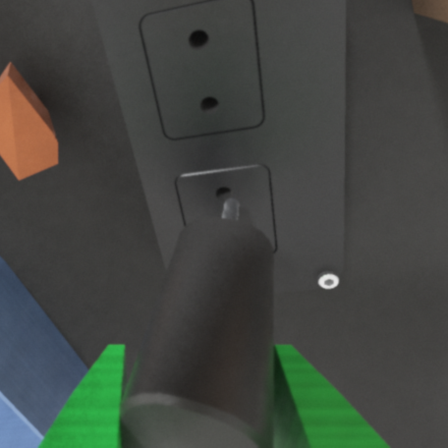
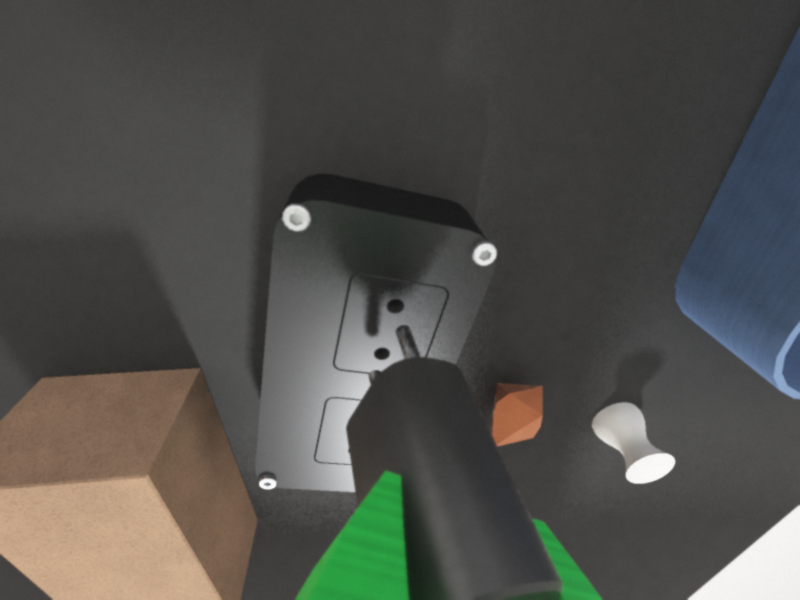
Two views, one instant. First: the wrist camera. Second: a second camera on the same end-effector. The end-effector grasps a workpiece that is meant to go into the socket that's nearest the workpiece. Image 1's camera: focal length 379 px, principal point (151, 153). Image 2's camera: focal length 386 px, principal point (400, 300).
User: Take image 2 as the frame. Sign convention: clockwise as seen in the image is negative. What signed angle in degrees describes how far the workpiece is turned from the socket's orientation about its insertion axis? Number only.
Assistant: -13
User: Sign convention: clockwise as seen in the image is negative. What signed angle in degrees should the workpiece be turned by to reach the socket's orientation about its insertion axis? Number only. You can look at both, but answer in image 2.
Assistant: 13
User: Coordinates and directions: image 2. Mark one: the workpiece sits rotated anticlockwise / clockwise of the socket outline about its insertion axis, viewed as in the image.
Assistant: clockwise
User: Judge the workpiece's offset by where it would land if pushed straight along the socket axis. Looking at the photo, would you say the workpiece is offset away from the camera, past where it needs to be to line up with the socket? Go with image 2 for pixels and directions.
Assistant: Yes
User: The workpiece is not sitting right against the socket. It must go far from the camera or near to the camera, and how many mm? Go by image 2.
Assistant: Near to the camera, by 1.8 mm.
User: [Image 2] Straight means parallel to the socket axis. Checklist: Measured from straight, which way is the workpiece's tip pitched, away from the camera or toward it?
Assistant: The tip is pitched 6° toward the camera.
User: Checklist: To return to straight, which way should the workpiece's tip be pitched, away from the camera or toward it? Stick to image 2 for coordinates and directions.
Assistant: The tip should be pitched 6° away from the camera.
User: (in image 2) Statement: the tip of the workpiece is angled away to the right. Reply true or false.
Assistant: false
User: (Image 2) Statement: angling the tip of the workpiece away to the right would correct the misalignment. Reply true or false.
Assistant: true
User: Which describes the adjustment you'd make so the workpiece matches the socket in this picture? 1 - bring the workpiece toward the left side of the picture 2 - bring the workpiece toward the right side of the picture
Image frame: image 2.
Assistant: 2
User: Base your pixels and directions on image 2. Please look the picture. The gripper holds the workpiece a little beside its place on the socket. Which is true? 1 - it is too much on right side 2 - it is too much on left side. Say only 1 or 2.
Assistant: 2
